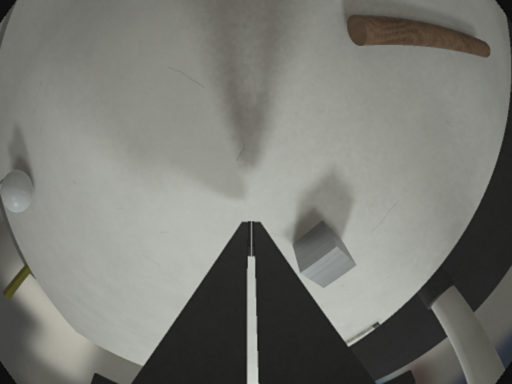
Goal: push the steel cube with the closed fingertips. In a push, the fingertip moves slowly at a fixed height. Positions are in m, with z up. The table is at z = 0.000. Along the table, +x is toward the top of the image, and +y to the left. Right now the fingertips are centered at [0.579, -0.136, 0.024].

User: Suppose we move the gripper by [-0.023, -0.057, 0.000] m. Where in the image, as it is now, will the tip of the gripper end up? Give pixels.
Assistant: [331, 248]

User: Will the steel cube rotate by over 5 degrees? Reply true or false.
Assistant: true

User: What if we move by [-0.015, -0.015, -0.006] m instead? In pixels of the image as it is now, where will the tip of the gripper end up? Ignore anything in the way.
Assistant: [274, 239]

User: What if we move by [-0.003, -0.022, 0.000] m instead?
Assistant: [285, 229]

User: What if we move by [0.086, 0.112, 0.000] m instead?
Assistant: [80, 105]
